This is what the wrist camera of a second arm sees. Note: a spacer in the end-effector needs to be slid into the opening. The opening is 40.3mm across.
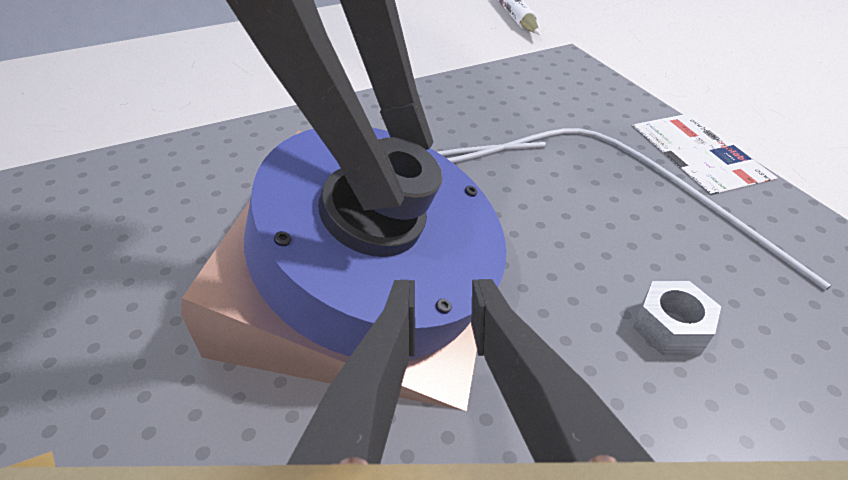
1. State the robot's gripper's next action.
Move the spacer 5 mm left. Then slide it straight in.
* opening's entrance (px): (376, 202)
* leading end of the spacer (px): (393, 188)
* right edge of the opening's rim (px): (417, 220)
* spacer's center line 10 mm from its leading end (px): (400, 172)
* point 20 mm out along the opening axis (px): (390, 170)
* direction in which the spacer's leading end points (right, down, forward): [-0.34, 0.61, 0.72]
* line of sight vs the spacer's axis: 48 degrees
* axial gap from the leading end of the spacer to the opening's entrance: 13 mm
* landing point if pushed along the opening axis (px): (384, 208)
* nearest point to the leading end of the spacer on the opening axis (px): (384, 182)
